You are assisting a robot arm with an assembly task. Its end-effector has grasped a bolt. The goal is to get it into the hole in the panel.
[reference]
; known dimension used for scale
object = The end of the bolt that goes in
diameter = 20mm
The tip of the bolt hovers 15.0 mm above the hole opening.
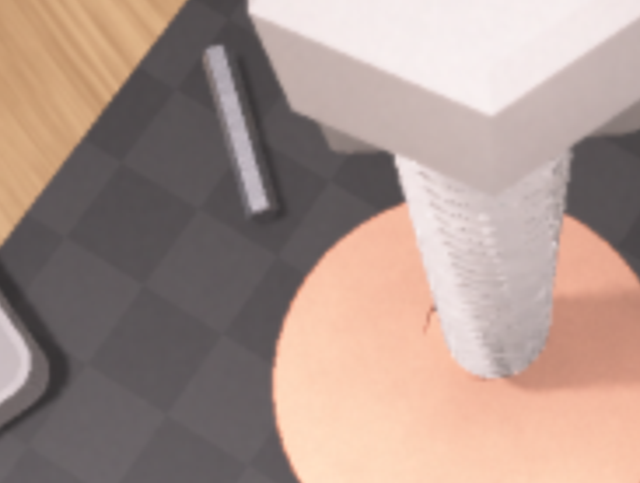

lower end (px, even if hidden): (495, 328)
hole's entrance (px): (479, 329)
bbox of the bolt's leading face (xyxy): [447, 281, 543, 375]
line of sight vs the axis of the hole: 16°
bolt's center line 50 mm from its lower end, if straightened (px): (495, 225)
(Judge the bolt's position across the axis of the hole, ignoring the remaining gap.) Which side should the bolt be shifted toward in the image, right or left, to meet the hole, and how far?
Left, 3 mm
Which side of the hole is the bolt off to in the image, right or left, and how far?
Right, 3 mm
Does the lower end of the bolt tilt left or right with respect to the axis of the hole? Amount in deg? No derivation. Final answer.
right, 1°
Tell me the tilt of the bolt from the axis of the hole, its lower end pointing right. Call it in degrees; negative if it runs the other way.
1
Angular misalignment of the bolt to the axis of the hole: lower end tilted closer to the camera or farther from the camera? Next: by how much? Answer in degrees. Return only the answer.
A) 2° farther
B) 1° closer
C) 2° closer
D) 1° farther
A
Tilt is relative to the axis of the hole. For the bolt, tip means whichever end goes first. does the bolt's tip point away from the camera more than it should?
yes
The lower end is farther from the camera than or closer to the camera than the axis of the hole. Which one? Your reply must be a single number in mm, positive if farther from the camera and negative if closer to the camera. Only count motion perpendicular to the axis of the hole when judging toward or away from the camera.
-4
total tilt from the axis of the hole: 2°
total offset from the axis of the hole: 5 mm
